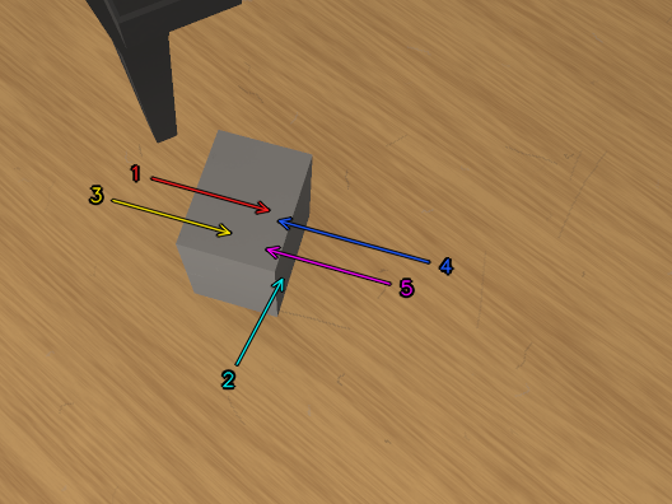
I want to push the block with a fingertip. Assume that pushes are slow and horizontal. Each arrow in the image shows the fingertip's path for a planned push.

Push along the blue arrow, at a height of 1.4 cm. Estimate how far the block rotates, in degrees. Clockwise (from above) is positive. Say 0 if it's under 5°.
-32
